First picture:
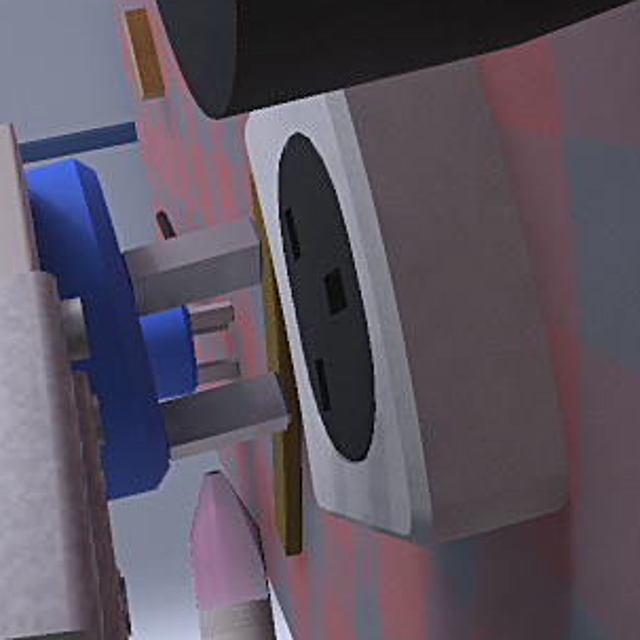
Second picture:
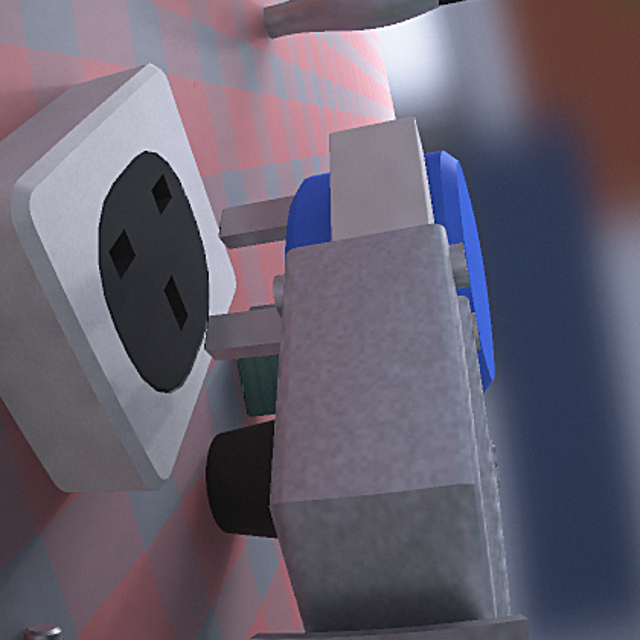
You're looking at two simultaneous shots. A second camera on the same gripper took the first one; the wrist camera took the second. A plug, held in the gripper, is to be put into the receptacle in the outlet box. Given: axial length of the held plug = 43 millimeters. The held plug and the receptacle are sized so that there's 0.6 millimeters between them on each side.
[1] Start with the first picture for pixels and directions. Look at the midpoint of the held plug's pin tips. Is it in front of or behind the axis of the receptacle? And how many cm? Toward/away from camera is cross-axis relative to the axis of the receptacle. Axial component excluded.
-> In front, 1.1 cm
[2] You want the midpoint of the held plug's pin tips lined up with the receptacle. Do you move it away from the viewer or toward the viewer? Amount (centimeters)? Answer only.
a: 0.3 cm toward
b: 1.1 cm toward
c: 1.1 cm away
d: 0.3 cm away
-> c
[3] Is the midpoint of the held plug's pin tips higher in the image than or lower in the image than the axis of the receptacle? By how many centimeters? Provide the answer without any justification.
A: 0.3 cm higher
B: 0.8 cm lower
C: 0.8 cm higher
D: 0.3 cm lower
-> A
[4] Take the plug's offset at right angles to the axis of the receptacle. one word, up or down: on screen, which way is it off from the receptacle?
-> up
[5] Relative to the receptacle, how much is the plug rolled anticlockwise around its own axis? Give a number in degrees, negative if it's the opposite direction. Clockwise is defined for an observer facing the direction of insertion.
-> 26.0
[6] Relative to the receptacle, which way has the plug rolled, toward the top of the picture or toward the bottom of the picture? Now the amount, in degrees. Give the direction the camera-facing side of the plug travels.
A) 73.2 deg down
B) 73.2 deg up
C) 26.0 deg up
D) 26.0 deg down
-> C
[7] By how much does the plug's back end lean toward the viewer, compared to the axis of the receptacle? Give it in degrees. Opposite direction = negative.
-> -1.1
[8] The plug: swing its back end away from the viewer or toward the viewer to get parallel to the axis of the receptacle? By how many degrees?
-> Toward, 1.1 deg
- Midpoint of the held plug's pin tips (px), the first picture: [259, 285]
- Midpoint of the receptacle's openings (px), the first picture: [322, 299]
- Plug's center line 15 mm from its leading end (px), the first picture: [141, 318]
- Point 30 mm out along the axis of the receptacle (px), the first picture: [105, 342]
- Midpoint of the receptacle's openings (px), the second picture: [162, 268]
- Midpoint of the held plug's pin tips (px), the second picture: [239, 307]
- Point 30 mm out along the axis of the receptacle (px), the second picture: [327, 239]
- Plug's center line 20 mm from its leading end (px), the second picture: [344, 293]
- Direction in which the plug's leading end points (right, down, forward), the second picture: [-0.94, 0.18, 0.30]
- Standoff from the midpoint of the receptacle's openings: 1.0 cm
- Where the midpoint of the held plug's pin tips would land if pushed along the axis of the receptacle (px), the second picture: [187, 315]
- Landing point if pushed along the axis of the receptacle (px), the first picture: [338, 269]
